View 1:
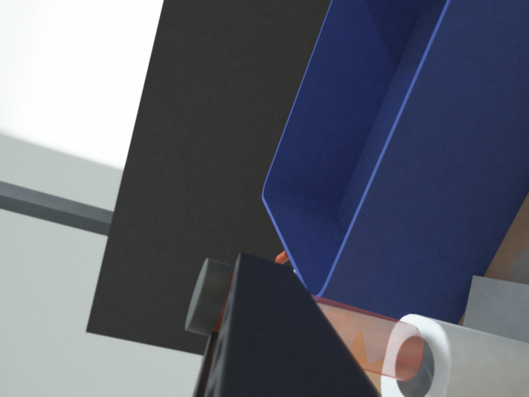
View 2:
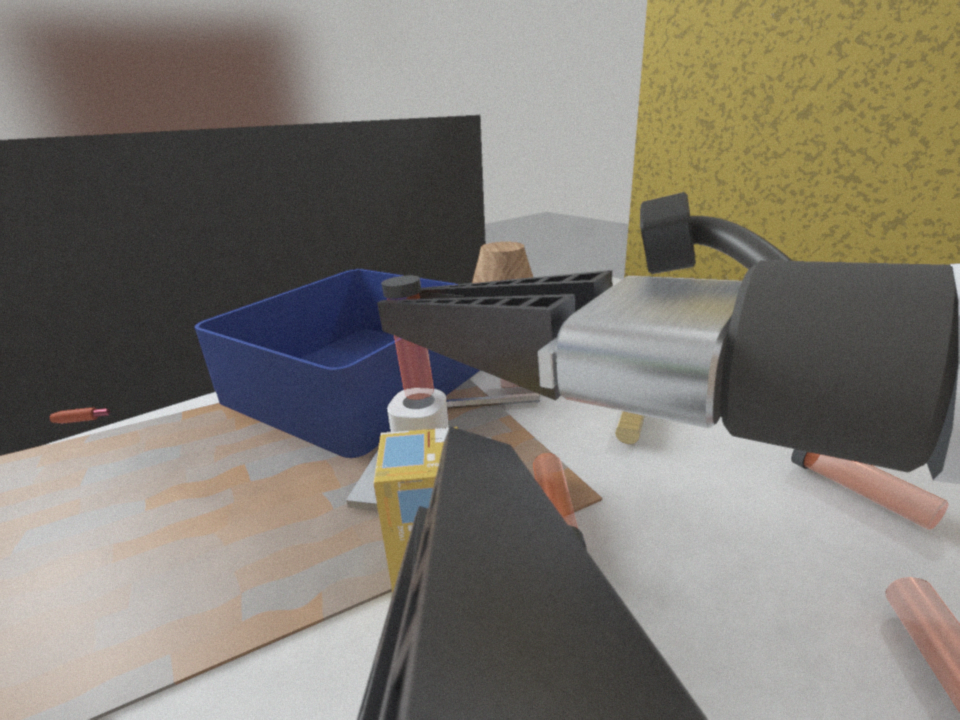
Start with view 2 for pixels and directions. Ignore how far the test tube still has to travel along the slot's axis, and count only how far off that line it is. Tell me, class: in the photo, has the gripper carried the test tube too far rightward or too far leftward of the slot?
It has carried it too far rightward.

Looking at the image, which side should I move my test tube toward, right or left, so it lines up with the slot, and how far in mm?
Left, 1 mm

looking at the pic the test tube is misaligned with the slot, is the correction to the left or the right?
to the left

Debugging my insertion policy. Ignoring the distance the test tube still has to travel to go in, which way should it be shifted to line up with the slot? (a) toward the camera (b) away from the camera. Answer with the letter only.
a

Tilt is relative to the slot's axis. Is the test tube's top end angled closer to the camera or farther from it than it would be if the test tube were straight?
It's angled farther from the camera.

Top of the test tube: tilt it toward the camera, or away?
Toward

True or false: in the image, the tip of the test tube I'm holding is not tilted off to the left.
True
